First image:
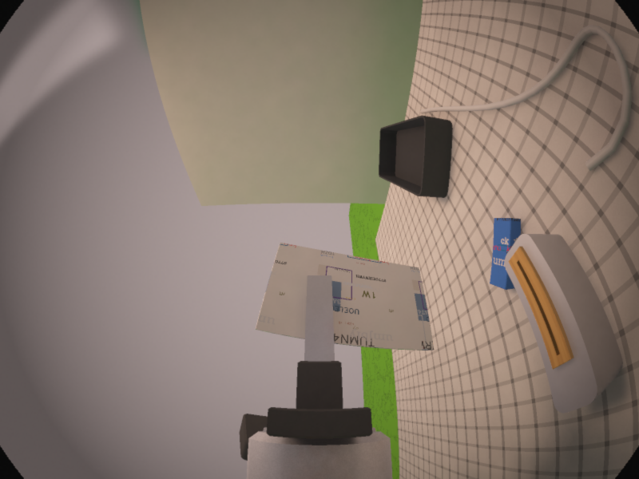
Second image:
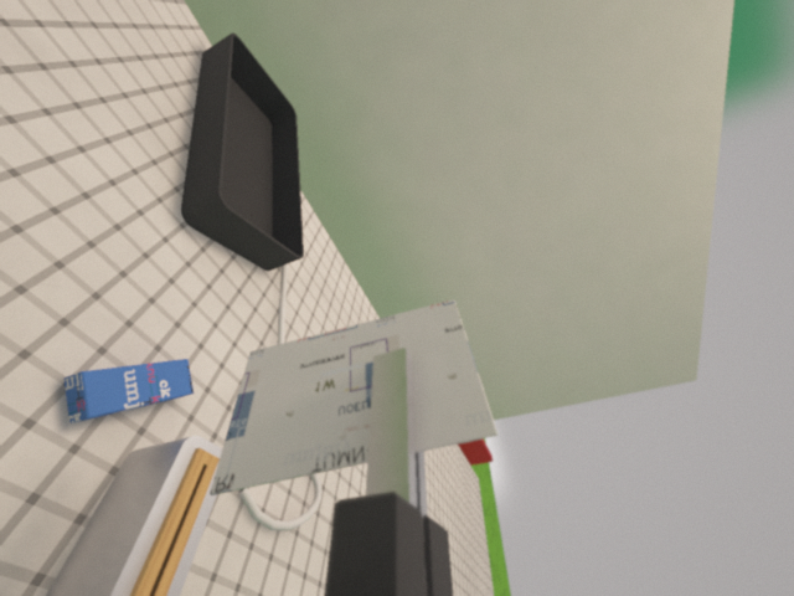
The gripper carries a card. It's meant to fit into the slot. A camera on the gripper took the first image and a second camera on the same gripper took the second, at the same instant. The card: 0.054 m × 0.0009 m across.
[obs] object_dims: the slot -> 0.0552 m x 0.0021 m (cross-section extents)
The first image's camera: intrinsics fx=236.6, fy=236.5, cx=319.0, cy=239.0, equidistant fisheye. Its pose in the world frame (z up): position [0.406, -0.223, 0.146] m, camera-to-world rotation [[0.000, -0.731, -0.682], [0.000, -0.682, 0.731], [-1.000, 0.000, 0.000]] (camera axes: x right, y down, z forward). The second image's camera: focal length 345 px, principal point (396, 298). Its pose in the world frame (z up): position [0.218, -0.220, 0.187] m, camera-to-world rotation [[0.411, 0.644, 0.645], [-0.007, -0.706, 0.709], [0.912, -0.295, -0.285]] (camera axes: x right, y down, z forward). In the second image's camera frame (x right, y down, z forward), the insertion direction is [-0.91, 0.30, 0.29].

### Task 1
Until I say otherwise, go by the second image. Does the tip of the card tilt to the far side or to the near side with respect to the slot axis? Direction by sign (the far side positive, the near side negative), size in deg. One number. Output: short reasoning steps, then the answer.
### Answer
If it were straight, the card would be seen about 45° from end-on
It's seen about 56° from end-on
Its back end leans 56 - 45 = 11° to the far side, so its tip points to the near side
Answer: -11
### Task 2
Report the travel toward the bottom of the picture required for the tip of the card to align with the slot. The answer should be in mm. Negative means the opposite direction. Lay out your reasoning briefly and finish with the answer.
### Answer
Tip at (233, 412), slot at (176, 536)
Gap along the axis ≈ 47.1 mm
Pushed straight in, it lands at (140, 436)
Its miss has a component of 108.8 px toward the top of the picture
Scale that way ≈ 2.83 px/mm
Offset = 108.8 / 2.83 = 38.4 mm
Answer: 38.4
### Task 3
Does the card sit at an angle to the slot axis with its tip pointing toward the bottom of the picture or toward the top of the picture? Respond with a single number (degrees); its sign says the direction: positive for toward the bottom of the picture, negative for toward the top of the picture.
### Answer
1
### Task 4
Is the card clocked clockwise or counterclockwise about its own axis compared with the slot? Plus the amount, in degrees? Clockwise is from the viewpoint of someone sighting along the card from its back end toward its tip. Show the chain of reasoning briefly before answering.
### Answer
Across its tip, its midline runs from (211, 490) to (249, 355)
Matched to the slot, that would run from (209, 489) to (250, 356)
So it's rolled about 2° counterclockwise
Answer: counterclockwise, 2 degrees
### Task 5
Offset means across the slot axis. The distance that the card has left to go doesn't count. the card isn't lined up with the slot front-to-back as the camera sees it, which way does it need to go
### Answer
back, away from the camera
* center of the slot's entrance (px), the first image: (539, 304)
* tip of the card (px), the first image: (426, 305)
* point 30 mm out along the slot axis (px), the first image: (499, 314)
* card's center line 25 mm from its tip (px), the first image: (386, 300)
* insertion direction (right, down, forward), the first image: [1.00, 0.00, 0.00]
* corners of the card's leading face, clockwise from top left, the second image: (248, 354), (250, 355), (212, 490), (210, 489)
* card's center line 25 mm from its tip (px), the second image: (299, 396)
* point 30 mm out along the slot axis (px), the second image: (235, 528)
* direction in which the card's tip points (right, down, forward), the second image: [-0.96, 0.25, 0.11]
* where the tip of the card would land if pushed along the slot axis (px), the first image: (489, 297)
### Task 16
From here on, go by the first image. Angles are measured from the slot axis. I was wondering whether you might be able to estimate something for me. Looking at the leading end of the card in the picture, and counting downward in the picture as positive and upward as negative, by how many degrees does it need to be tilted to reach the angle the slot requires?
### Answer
-9°
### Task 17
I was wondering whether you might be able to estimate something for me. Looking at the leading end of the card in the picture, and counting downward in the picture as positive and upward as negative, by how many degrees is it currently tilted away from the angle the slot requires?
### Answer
+9°
